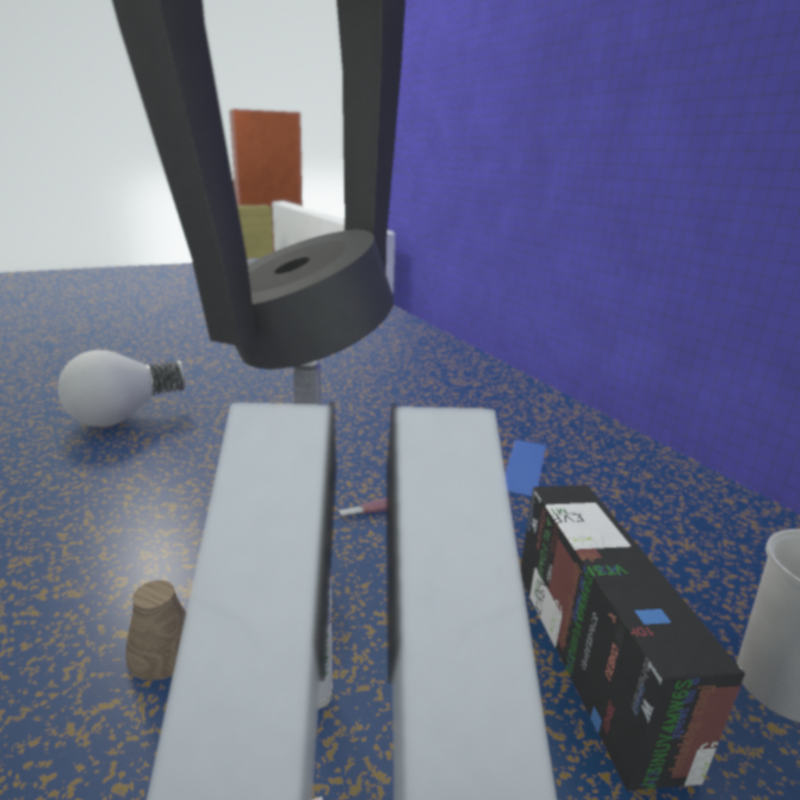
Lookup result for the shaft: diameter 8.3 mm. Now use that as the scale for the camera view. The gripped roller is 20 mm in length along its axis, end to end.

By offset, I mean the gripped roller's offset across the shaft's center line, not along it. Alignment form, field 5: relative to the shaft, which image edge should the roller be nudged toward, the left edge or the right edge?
Left edge
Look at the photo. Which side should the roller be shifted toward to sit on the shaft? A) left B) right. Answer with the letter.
A
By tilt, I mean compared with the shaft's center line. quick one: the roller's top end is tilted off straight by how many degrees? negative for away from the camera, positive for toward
+6°
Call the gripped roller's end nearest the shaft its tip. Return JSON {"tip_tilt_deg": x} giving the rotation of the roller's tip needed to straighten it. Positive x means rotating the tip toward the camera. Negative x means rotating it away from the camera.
{"tip_tilt_deg": 6}
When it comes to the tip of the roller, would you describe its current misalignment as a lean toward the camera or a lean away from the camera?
Away
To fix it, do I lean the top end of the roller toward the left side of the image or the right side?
Right side
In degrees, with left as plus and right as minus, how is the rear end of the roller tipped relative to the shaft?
+20°
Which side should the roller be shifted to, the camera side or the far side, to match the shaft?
The camera side, 4.4 mm.
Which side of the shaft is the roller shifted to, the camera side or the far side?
The far side, 4.4 mm.
